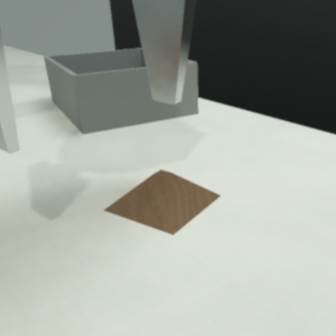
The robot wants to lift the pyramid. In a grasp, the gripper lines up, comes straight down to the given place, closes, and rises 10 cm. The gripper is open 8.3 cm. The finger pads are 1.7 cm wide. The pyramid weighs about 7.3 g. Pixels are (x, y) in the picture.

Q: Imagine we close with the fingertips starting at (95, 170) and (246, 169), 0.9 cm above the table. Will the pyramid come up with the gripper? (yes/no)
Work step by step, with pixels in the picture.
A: Way in: clear.
The fingers overlap it by 0.2 cm from their tips.
They meet a corner or a slope.
That's too steep for friction to hold.
Answer: no
